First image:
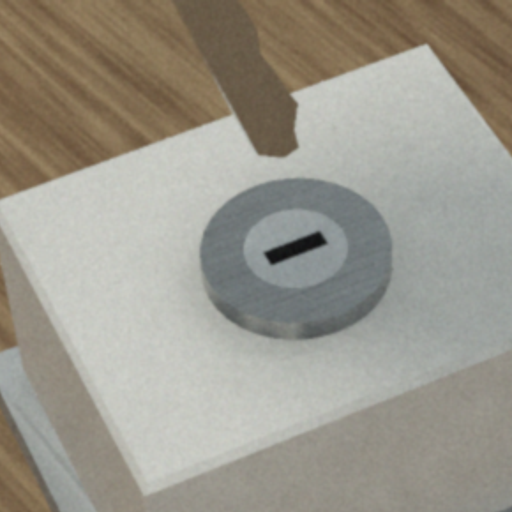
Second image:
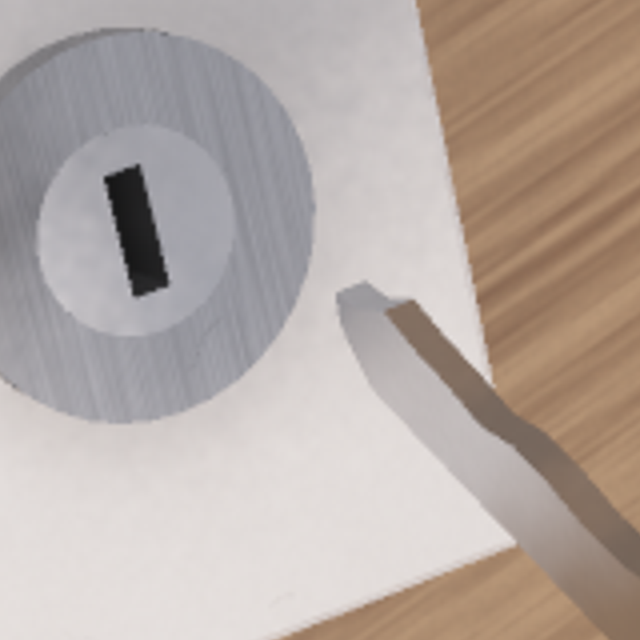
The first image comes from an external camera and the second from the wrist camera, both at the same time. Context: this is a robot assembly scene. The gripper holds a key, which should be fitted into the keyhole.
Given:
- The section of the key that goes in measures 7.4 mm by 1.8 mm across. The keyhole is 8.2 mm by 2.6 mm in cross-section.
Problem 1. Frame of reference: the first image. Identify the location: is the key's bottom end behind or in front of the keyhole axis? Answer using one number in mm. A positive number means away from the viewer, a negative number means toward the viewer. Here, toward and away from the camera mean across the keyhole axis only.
-3.9
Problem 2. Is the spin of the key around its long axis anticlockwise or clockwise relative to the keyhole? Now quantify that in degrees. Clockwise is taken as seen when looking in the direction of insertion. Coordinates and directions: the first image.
4° anticlockwise
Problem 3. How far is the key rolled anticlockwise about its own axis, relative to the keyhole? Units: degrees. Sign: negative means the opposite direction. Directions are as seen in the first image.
4
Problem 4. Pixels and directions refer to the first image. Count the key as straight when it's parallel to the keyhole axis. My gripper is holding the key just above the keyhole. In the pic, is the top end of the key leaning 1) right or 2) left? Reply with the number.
2
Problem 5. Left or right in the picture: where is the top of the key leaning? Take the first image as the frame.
Left
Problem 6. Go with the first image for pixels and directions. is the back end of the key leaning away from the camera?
no
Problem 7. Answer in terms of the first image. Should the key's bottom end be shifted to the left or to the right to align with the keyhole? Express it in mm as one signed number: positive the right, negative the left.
0.4
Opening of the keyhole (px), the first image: (295, 248)
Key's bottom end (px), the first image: (288, 148)
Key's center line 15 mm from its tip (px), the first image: (246, 69)
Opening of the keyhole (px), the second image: (136, 231)
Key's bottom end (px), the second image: (352, 303)
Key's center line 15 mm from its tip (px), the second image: (484, 436)
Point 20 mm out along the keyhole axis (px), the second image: (271, 282)
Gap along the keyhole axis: 22.4 mm
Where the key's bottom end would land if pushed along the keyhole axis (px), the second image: (192, 243)
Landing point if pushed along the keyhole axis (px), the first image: (293, 271)
